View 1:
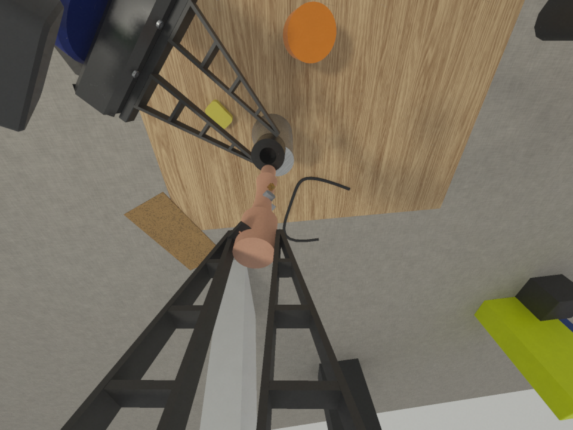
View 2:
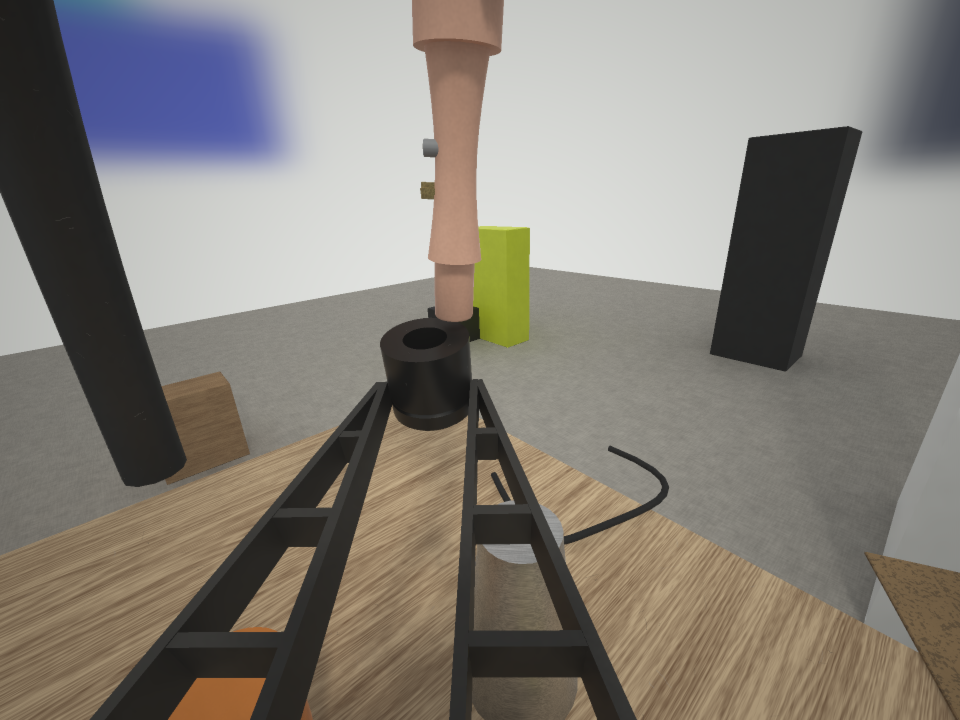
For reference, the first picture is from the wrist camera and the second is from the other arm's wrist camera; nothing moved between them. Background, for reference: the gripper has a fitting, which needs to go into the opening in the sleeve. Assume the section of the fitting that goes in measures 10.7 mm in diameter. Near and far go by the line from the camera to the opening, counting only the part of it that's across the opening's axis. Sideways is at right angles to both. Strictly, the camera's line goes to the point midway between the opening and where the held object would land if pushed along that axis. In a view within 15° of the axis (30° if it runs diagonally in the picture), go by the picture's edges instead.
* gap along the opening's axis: 3 mm
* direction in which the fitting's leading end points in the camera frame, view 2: [-0.04, 0.89, 0.46]

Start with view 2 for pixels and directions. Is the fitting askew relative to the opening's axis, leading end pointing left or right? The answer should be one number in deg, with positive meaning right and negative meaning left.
-5.7

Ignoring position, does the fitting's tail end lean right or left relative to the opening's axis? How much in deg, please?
right, 5.7°
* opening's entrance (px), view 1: [267, 156]
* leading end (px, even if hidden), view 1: [268, 171]
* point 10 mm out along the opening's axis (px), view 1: [266, 159]

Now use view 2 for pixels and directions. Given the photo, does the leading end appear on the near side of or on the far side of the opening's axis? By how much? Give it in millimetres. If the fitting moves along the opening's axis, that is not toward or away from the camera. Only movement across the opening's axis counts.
far side, 6 mm

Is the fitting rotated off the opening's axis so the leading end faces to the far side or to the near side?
near side

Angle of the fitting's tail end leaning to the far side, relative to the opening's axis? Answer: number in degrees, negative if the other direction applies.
4.5
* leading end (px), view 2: [453, 315]
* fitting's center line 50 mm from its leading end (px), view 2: [456, 108]
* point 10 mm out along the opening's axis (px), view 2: [420, 304]
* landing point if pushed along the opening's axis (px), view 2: [454, 324]
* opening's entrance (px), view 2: [424, 337]
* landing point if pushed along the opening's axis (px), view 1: [268, 170]

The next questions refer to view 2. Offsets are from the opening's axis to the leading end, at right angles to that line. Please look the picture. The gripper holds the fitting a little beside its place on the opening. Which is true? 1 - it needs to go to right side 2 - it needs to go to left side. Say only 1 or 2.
2

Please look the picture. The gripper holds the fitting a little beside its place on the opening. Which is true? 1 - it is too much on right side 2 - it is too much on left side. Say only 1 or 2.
1
